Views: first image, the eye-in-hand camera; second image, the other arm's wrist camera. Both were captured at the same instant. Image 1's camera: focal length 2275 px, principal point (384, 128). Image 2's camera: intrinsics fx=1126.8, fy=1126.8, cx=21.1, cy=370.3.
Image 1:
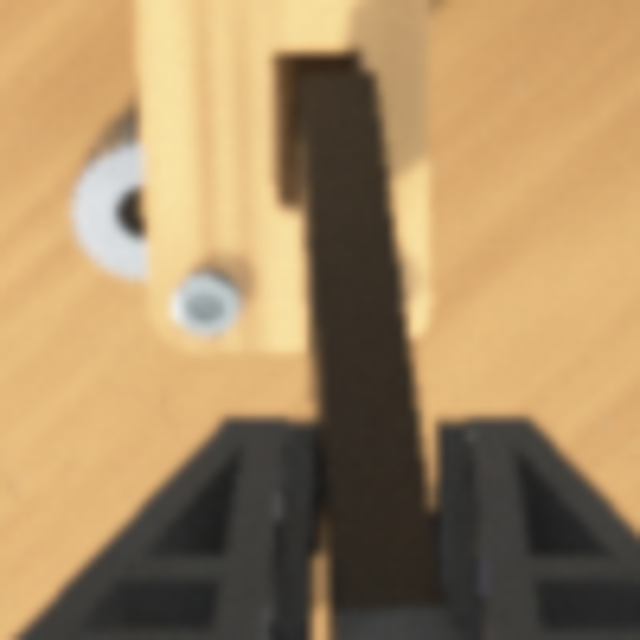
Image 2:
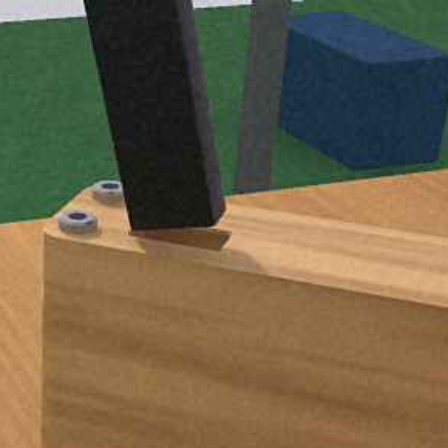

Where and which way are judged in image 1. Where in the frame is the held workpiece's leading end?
(337, 141)
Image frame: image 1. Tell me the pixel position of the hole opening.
(320, 130)
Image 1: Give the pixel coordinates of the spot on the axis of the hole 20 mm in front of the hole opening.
(313, 201)
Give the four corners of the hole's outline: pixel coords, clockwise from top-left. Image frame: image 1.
(275, 51), (361, 51), (363, 207), (279, 208)
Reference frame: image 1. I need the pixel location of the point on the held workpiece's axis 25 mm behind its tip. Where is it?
(352, 298)
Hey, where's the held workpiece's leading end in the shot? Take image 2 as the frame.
(178, 219)
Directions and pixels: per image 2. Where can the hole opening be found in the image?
(180, 233)
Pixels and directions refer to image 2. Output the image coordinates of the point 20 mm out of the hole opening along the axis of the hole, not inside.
(190, 114)
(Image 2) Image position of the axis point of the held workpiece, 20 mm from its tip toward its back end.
(156, 100)
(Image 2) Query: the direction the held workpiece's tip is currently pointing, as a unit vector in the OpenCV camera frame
[0.23, 0.86, 0.45]
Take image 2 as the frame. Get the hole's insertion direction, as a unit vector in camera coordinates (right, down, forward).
[0.00, 0.87, 0.50]
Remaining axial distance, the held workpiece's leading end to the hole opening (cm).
0.30 cm
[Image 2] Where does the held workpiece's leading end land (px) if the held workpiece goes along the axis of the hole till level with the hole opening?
(177, 237)
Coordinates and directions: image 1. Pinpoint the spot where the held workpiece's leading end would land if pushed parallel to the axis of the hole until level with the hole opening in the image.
(338, 131)
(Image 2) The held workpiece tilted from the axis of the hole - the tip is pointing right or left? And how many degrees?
Right, 14 deg
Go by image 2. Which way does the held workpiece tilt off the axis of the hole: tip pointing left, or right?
Right
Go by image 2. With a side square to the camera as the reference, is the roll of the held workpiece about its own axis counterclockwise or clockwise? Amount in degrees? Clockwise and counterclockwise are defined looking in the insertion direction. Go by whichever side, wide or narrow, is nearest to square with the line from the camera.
Clockwise, 22 deg
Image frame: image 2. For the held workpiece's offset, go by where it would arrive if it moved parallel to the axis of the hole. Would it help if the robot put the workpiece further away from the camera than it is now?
Yes
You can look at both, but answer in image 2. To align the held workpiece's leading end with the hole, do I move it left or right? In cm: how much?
Right, 0.05 cm
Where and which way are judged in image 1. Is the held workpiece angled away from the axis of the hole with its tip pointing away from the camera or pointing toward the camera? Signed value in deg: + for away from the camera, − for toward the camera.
-13
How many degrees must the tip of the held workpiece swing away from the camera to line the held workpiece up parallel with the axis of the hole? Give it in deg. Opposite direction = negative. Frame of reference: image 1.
13
